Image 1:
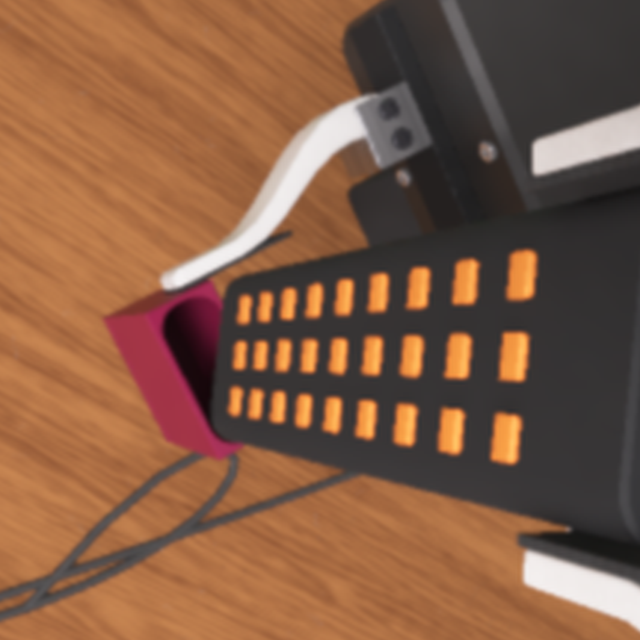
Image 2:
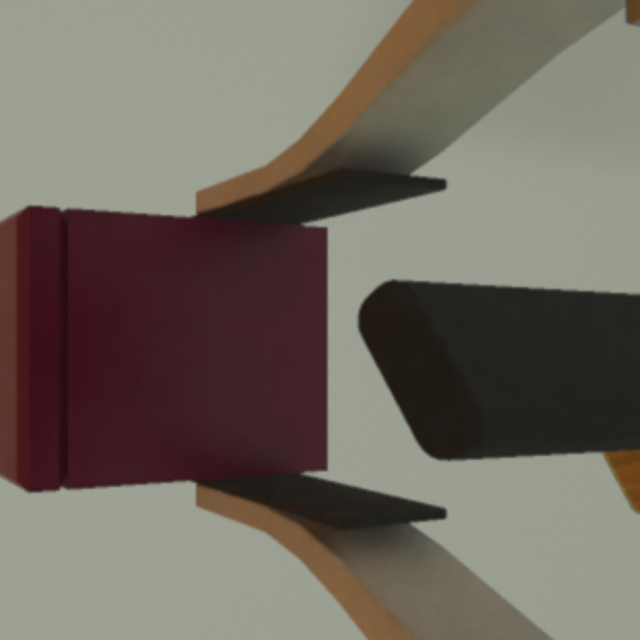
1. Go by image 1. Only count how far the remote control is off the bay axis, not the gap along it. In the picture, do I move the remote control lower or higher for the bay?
Move it lower in the picture.
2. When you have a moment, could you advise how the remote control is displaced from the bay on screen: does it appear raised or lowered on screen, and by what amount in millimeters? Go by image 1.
Raised, 3.0 mm
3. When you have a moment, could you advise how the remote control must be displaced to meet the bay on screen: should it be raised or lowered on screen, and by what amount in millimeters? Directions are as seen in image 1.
Lowered, 3.0 mm
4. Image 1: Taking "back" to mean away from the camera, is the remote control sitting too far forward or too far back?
too far forward
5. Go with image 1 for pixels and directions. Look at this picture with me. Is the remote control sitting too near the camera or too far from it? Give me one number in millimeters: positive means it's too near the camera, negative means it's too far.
+1.2 mm
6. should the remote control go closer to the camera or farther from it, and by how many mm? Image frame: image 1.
farther from the camera, 1.2 mm
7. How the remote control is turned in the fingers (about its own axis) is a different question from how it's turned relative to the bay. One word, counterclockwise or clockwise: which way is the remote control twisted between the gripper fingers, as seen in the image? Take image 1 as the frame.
clockwise
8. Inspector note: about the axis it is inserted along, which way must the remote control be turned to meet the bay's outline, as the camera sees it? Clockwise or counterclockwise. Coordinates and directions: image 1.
counterclockwise
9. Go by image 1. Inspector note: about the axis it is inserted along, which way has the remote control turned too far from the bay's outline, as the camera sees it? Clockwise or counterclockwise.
clockwise
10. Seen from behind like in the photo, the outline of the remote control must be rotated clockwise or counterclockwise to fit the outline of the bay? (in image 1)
counterclockwise
